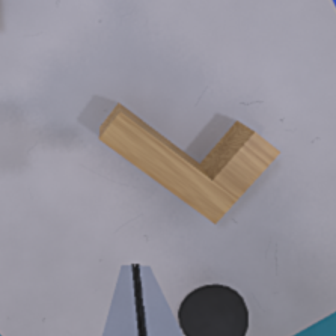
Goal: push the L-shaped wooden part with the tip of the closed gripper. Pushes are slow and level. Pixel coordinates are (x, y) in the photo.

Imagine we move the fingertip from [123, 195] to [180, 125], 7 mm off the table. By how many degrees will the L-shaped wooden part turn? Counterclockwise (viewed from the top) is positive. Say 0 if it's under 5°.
-39
